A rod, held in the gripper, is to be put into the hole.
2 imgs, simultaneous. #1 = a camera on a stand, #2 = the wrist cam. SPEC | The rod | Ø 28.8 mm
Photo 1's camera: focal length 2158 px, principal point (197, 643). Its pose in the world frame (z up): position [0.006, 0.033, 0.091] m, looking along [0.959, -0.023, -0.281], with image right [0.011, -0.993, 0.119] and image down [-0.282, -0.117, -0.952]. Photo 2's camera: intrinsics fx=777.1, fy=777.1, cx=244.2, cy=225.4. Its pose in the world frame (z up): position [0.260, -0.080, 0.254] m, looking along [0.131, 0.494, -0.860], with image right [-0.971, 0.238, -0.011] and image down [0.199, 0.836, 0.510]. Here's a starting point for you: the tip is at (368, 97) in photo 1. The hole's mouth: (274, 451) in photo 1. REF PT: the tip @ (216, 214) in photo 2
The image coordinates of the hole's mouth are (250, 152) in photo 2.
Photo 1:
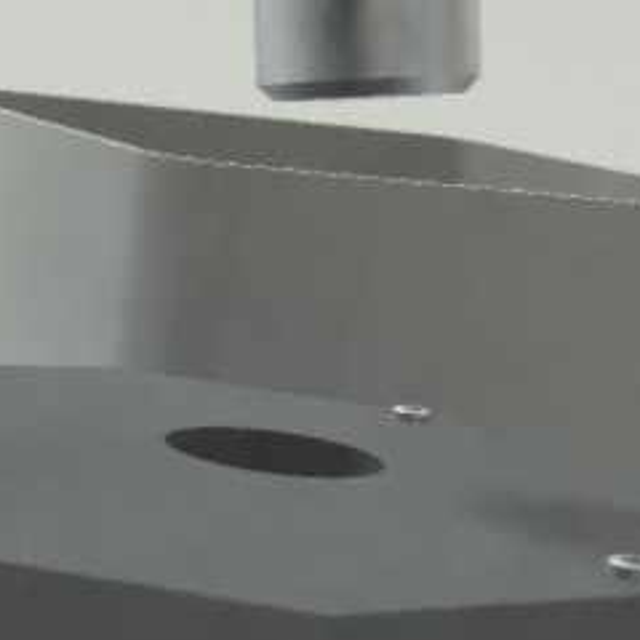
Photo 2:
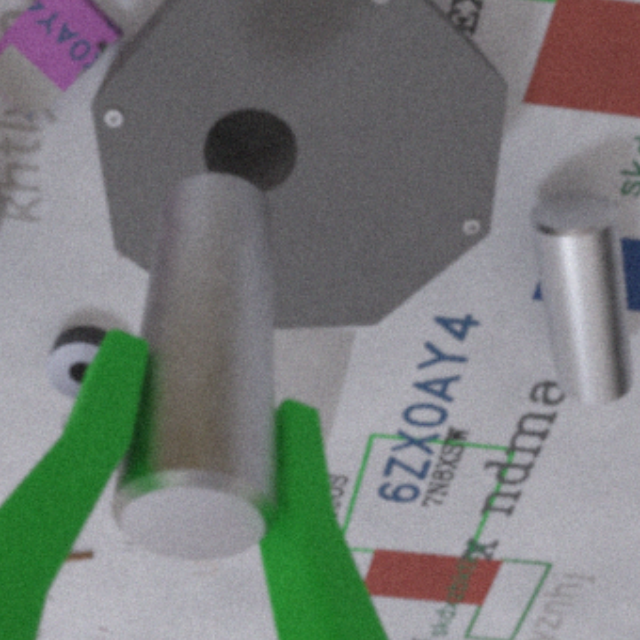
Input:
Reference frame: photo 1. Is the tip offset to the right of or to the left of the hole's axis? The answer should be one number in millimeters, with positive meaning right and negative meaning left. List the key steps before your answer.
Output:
Tip at (368, 97), hole at (274, 451)
Gap along the axis ≈ 46.1 mm
Pushed straight in, it lands at (320, 446)
Its miss has a component of 45.1 px right
Scale that way ≈ 7.51 px/mm
Offset = 45.1 / 7.51 = 6.0 mm
=> 6.0
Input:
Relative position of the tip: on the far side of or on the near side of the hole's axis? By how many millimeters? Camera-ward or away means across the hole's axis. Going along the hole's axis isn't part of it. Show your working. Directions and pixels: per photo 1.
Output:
Photo 1: tip at (368, 97), hole at (274, 451)
Photo 2: tip at (216, 214), hole at (250, 152)
Let g be the gap along the axis, d the offset away from photo 1's camera, and s the offset to the right in photo 1
s ≈ 6.0 mm
In photo 1 it looks 46.6 mm out along the axis: 0.98 g + 0.19 d = 46.6
In photo 2 it looks -8.4 mm across the axis (right is positive): -0.98 d - 0.19 s = -8.4
Solving: g = 46.1 mm, d = 7.4 mm
=> 7.4 mm to the far side
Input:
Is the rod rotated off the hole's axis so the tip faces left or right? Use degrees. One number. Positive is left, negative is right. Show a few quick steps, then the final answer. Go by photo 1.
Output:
Tip at (368, 97)
10 mm back along its center line: (366, 16)
If it were straight, that would be at (379, 16)
The difference has a component of 13.2 px left
At about 7.84 px/mm, that's 13.2 / 7.84 = 1.7 mm
Its back end leans asin(1.7 / 10) = 10° that way, so its tip points right
=> -10
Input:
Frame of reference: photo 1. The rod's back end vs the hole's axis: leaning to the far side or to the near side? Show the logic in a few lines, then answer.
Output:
If it were straight, the rod would be seen about 88° from end-on
It's seen about 91° from end-on
Its back end leans 91 - 88 = 3° to the far side, so its tip points to the near side
=> Far side
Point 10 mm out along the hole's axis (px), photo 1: (284, 376)
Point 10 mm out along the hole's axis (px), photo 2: (250, 167)
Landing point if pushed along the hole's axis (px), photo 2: (223, 139)
